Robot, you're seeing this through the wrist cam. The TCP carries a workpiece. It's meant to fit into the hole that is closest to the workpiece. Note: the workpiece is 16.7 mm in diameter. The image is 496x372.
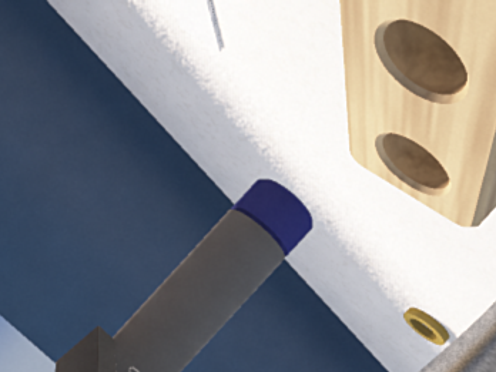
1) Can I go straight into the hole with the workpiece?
Yes. It's lined up and straight, so guide it straight in.
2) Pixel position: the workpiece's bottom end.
(287, 201)
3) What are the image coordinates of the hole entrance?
(419, 62)
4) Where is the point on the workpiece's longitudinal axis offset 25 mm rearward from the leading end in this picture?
(212, 282)
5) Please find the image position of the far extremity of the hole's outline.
(402, 81)
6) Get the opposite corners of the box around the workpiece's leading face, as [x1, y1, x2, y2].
[262, 178, 312, 223]
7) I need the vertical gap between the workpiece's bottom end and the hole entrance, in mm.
43 mm
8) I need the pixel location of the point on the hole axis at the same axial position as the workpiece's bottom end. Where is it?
(290, 203)
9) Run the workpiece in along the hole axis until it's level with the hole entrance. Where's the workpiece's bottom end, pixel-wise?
(415, 61)
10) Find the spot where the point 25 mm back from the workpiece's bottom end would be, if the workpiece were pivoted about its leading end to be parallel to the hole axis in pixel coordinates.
(212, 282)
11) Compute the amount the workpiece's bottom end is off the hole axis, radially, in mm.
1 mm
